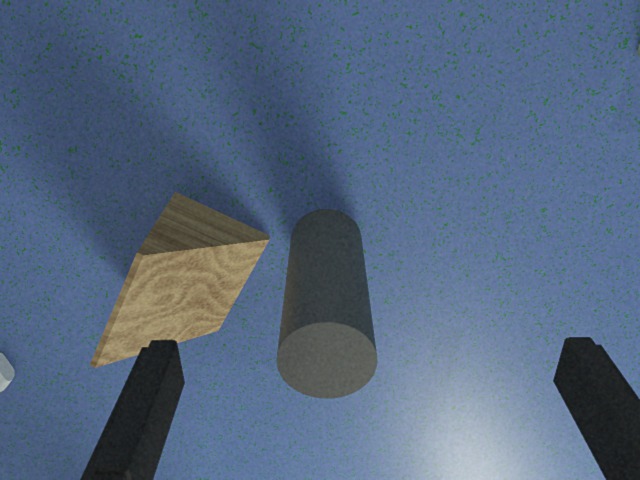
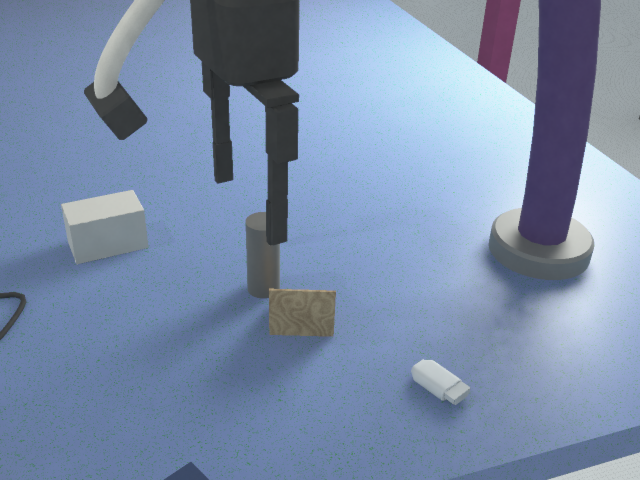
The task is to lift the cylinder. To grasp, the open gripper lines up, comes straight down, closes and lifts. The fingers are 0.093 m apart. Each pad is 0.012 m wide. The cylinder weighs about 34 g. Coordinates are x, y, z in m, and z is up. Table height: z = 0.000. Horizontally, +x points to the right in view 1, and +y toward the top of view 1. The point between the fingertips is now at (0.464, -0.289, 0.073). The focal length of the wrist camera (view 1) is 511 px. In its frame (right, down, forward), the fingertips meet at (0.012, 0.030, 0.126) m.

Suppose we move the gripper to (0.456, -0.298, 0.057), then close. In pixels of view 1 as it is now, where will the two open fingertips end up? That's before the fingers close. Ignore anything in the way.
(173, 345) and (501, 343)

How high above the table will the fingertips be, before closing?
0.057 m

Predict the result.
It's held firmly, and lifts cleanly.

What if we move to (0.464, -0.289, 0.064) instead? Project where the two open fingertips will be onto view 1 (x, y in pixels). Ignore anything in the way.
(190, 337) and (543, 335)
